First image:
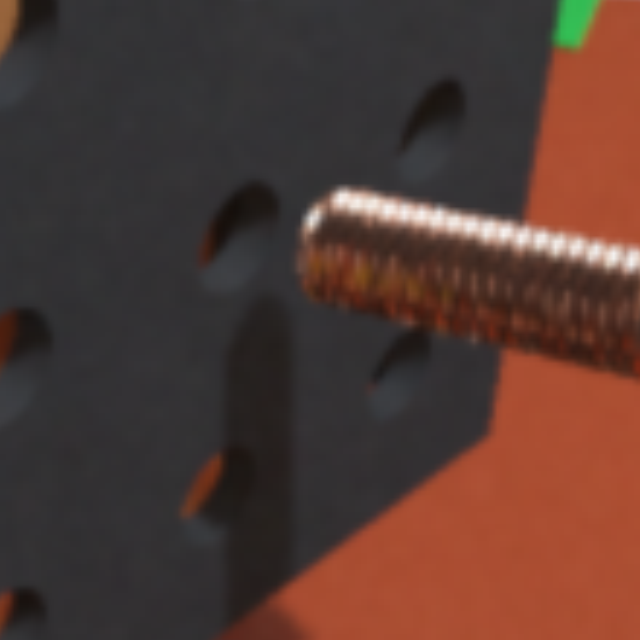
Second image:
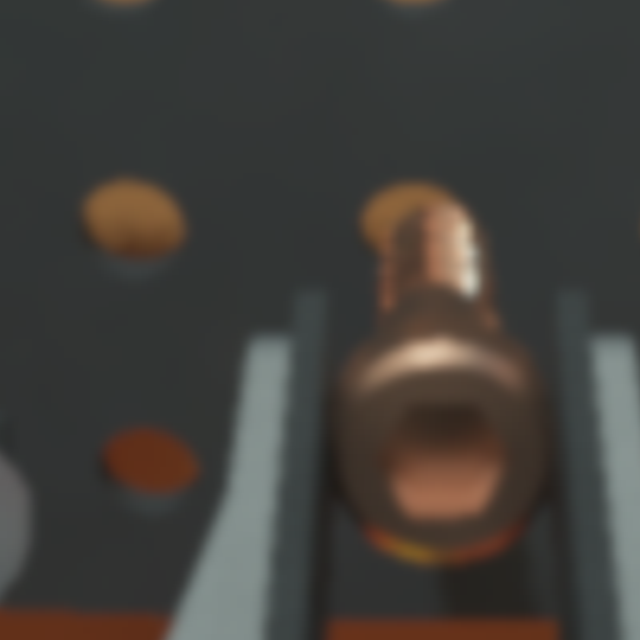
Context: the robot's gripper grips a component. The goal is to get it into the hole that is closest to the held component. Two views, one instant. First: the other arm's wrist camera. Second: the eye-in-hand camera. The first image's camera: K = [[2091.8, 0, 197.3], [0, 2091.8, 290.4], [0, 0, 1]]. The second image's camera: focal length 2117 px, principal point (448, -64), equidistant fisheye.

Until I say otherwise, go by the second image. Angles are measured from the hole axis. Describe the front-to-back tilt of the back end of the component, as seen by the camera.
Leaning toward the camera

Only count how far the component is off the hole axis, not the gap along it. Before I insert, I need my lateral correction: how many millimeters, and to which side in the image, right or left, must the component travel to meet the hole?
1.7 mm, left

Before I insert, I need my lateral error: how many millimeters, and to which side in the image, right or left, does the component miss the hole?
1.7 mm, right

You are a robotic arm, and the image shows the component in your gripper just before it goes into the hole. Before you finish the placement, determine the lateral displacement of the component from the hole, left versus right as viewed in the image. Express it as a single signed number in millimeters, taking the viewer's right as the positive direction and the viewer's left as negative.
+1.7 mm

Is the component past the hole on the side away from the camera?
No

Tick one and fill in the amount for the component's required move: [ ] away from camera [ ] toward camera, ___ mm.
Away from camera, 1.5 mm

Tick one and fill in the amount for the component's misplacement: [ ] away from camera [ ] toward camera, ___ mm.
Toward camera, 1.5 mm
